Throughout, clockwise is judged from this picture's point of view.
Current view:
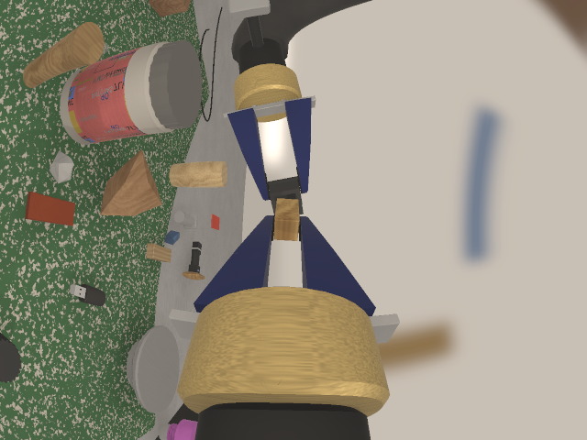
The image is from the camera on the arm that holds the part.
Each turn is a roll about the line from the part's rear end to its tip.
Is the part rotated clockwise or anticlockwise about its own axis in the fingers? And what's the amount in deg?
2 degrees clockwise
